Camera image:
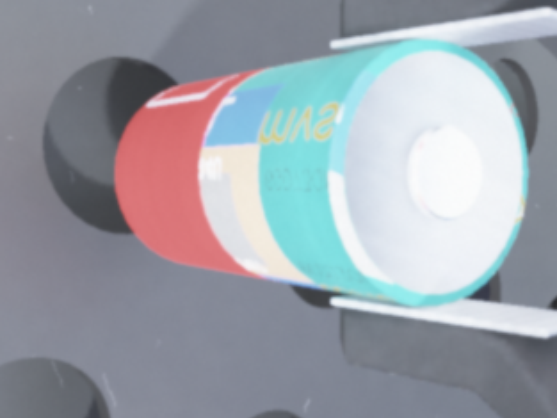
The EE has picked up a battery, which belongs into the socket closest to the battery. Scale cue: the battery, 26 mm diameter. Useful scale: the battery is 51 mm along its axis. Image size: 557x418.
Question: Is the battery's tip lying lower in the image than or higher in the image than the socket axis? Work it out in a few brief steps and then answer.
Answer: Leading end at (202, 174), socket at (128, 145)
Gap along the axis ≈ 12.2 mm
Pushed straight in, it lands at (155, 174)
Its miss has a component of 29.1 px down in the image
Scale that way ≈ 6.58 px/mm
Offset = 29.1 / 6.58 = 4.4 mm
Answer: lower

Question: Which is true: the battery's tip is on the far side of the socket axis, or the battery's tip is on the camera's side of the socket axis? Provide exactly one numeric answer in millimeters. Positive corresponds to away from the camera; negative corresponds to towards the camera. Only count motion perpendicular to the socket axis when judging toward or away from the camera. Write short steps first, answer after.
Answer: Leading end at (202, 174), socket at (128, 145)
Gap along the axis ≈ 12.2 mm
Pushed straight in, it lands at (155, 174)
Its miss has a component of 25.7 px away from the camera
Scale that way ≈ 5.82 px/mm
Offset = 25.7 / 5.82 = 4.4 mm
Answer: 4.4

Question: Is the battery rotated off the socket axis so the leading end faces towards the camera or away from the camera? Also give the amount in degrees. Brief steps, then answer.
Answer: If it were straight, the battery would be seen about 35° from end-on
It's seen about 27° from end-on
Its back end leans 35 - 27 = 8° towards the camera, so its leading end points away from the camera
Answer: away, 8°

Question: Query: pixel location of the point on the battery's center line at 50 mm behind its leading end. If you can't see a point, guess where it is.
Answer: (440, 172)

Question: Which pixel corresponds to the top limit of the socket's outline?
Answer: (126, 57)

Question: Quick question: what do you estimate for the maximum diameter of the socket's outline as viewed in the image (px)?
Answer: 178 px

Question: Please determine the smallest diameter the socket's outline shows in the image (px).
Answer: 158 px

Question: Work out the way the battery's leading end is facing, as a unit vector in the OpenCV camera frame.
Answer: [-0.62, -0.01, 0.78]

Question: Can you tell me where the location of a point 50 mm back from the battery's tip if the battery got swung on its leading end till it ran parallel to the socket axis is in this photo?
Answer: (490, 175)
